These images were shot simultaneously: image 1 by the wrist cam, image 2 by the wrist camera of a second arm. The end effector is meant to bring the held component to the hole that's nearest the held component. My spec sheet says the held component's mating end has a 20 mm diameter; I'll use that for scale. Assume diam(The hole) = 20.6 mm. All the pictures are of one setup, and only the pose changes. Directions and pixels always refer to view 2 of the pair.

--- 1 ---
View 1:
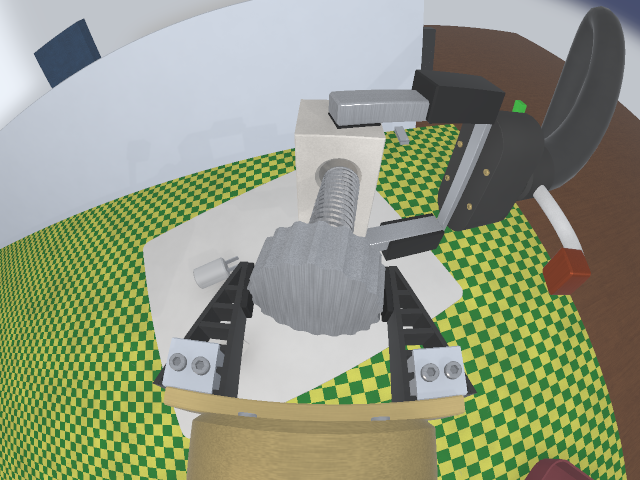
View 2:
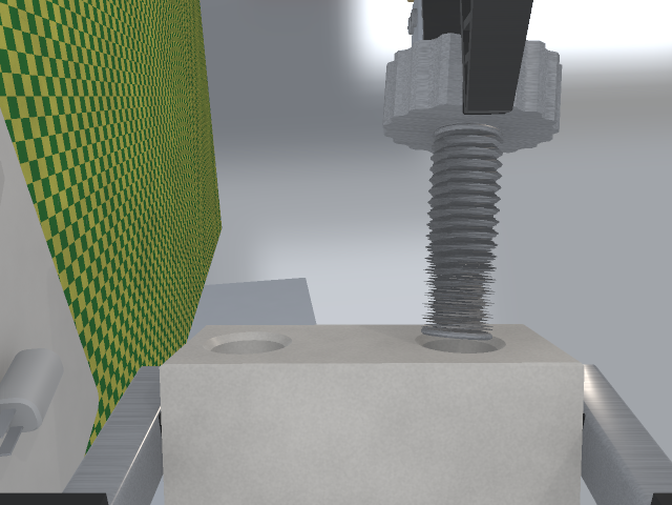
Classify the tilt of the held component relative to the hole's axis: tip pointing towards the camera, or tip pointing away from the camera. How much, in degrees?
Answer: 10° towards
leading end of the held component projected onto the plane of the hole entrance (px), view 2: x=456, y=342

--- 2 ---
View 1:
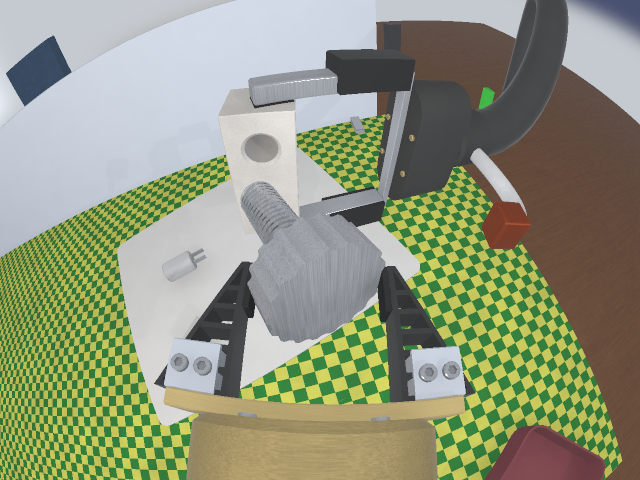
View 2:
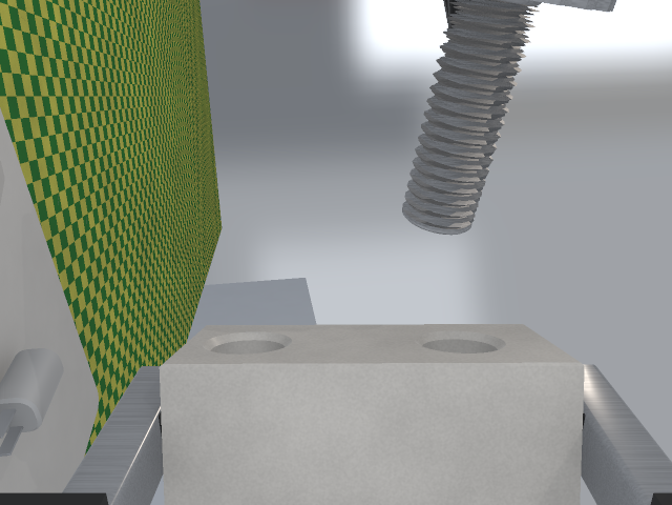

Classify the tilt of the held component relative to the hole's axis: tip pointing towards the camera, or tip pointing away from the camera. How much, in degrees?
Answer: 23° away
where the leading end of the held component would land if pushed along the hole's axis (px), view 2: x=435, y=341
